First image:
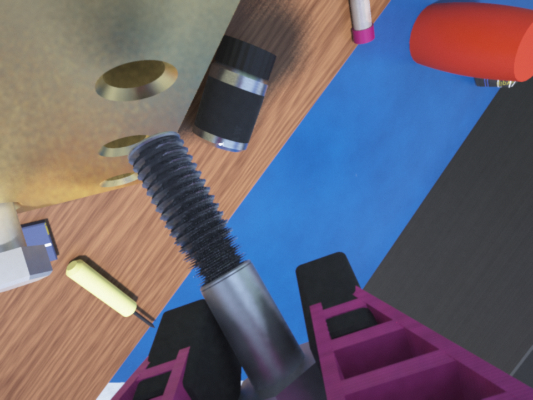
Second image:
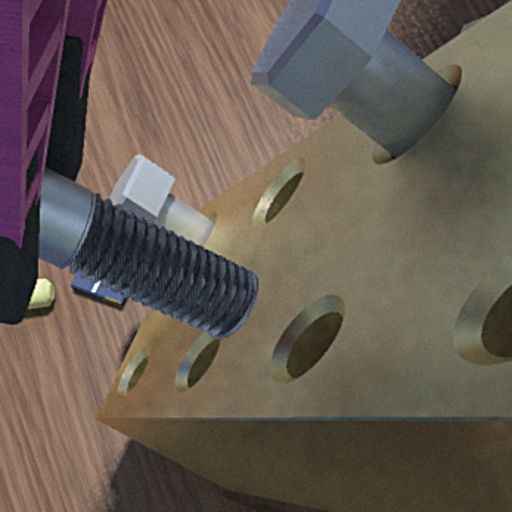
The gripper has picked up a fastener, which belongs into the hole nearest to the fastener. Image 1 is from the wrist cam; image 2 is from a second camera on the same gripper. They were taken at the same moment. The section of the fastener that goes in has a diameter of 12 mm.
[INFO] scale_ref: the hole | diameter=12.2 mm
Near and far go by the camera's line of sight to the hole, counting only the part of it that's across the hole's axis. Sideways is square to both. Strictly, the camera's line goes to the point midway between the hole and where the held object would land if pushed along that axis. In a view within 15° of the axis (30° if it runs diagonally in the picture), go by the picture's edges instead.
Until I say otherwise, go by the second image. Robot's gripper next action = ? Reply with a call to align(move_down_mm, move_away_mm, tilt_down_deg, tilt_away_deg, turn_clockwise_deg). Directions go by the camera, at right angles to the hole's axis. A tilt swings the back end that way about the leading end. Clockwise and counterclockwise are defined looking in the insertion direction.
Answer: align(-1.4, -3.9, -6, 9, 0)
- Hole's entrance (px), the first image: (138, 82)
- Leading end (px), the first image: (153, 145)
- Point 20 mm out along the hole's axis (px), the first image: (170, 175)
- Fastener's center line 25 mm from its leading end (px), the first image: (212, 250)
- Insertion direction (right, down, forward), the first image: [-0.34, -0.94, 0.06]
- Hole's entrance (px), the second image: (304, 339)
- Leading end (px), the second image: (235, 305)
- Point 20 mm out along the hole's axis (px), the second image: (209, 278)
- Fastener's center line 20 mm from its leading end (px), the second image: (135, 258)
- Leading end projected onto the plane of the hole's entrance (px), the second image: (290, 340)
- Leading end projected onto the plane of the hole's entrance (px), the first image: (135, 92)
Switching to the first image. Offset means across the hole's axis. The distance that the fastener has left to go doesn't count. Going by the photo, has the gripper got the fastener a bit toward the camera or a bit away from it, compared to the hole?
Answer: A bit away from the camera, 4.0 mm.
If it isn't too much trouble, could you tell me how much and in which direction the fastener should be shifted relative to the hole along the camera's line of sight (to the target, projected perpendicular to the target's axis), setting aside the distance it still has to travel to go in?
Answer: 4.0 mm toward the camera
